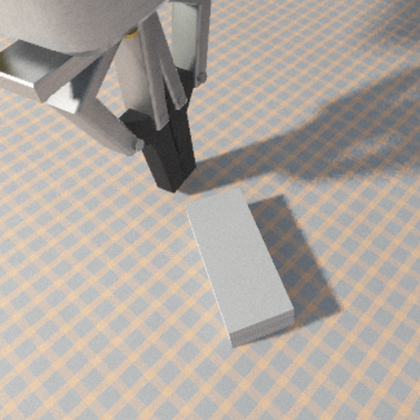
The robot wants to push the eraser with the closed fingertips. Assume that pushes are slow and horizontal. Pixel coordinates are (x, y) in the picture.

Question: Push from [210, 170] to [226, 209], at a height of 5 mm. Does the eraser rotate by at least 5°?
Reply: No
